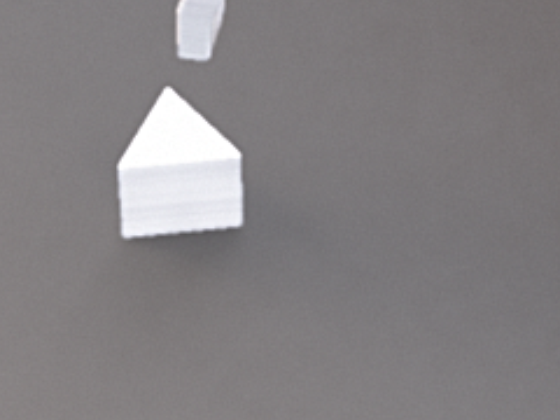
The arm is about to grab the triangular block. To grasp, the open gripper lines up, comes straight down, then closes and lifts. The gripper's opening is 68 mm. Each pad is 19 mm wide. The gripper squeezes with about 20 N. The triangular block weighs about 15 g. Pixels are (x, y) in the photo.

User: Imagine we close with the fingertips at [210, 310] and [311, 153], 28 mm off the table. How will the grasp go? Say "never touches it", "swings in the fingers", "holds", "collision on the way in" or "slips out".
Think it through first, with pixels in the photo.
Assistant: Way in: clear.
Between the pads: nothing. They close 9 mm to the side of it.
Answer: never touches it
